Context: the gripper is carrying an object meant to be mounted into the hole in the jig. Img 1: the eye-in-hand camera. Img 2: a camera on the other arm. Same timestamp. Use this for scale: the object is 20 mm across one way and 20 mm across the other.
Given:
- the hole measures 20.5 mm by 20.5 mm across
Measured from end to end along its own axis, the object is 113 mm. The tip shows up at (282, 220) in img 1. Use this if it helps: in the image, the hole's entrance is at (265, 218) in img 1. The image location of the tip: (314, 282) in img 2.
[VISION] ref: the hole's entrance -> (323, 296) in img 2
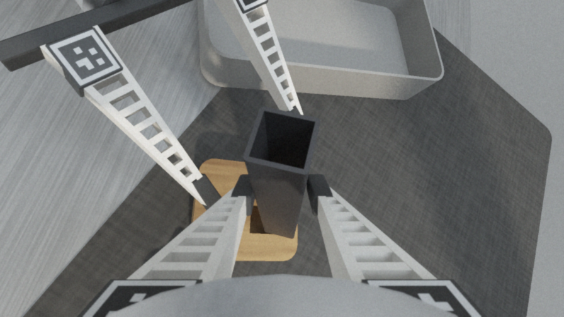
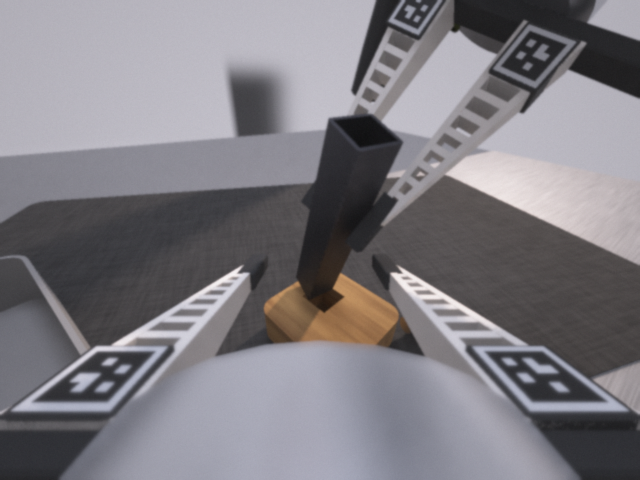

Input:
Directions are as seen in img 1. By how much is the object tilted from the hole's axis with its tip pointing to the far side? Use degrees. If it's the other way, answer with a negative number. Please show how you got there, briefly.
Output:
Tip at (282, 220)
50 mm back along its center line: (282, 198)
If it were straight, that would be at (316, 213)
The difference has a component of 26.5 px to the near side
At about 1.8 px/mm, that's 26.5 / 1.8 = 14.7 mm
Its back end leans asin(14.7 / 50) = 17° that way, so its tip points to the far side
=> 17

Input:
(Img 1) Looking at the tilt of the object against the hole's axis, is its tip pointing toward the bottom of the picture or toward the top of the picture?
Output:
down

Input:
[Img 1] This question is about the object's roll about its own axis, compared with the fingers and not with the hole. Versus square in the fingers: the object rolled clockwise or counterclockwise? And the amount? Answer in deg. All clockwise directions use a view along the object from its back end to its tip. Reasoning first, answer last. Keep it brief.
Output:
Across its tip, its midline runs from (267, 216) to (297, 224)
Square in the fingers, that would run from (267, 220) to (297, 220)
So it's rolled about 14° clockwise
=> 14° clockwise

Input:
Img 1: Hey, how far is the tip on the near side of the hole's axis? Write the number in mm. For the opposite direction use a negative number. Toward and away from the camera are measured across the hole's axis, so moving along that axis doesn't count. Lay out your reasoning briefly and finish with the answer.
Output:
Img 1: tip at (282, 220), hole at (265, 218)
Img 2: tip at (314, 282), hole at (323, 296)
Let g be the gap along the axis, d the offset away from img 1's camera, and s the offset downward in img 1
s ≈ 4.1 mm
In img 1 it looks 10.6 mm out along the axis: 0.3 g + 0.95 d - 0.03 s = 10.6
In img 2 it looks 9.1 mm out along the axis: 0.7 g + 0.32 d + 0.64 s = 9.1
Solving: g = 4.8 mm, d = 9.8 mm
=> -9.8

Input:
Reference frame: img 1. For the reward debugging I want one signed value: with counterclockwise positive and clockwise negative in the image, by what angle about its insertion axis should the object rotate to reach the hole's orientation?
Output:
14°

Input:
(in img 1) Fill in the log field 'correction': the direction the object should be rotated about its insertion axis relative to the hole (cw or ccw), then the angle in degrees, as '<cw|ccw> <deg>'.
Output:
ccw 14
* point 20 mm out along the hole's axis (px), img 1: (274, 215)
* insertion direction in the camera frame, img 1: [-0.34, 0.26, 0.90]
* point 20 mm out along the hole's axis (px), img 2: (324, 273)
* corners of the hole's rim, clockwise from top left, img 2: (302, 296), (323, 281), (344, 296), (324, 313)
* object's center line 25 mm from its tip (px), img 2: (320, 263)
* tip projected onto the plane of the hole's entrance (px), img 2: (314, 287)
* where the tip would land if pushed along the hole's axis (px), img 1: (280, 221)
